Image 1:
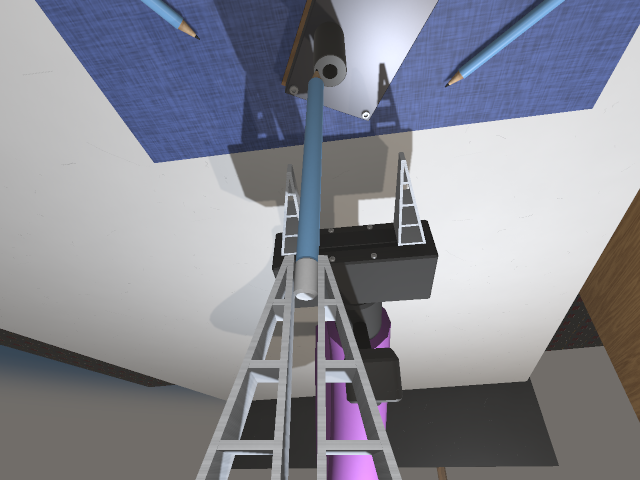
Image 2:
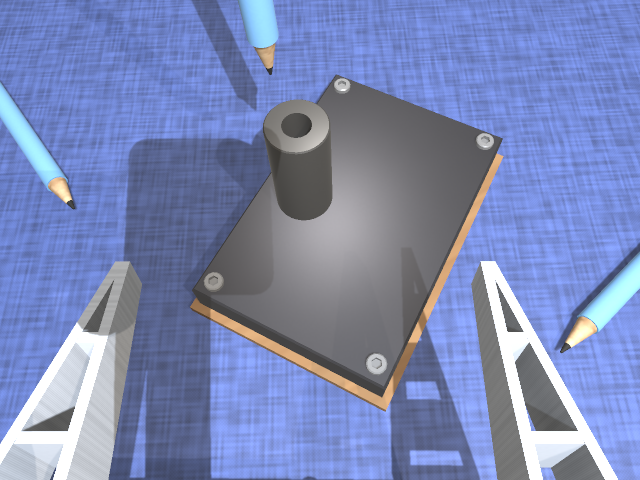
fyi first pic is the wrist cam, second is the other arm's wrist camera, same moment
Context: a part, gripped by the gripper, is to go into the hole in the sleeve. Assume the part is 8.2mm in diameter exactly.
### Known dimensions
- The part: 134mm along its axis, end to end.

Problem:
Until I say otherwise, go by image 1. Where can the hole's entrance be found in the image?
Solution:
(330, 71)
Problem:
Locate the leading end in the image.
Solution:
(316, 69)
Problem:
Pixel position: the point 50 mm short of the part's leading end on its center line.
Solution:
(313, 130)
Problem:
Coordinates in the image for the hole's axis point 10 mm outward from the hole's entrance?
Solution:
(330, 81)
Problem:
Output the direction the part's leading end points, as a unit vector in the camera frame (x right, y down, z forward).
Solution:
[0.02, -0.84, 0.55]
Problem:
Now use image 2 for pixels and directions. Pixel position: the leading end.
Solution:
(270, 73)
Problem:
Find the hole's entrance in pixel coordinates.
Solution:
(296, 125)
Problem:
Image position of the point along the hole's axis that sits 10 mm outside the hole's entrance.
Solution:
(293, 102)
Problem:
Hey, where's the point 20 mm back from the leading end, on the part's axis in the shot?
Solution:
(259, 17)
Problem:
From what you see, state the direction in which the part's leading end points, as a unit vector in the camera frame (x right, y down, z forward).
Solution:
[0.05, 0.42, 0.91]
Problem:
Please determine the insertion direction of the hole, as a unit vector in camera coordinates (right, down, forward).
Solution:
[0.02, 0.44, 0.90]
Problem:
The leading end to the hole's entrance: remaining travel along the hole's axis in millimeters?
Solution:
12 mm
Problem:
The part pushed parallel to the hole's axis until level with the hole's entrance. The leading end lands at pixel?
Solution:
(275, 101)
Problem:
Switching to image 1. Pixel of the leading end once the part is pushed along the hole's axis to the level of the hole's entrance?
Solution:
(316, 58)
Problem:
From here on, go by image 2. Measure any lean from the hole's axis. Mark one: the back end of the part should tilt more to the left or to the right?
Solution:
right
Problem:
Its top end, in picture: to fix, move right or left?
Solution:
right
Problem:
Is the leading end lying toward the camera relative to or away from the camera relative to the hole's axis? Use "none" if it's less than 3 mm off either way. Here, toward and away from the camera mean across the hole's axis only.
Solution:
away
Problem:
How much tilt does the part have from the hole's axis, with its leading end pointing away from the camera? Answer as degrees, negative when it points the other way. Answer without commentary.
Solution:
1
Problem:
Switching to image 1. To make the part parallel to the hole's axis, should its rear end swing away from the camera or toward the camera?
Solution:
toward
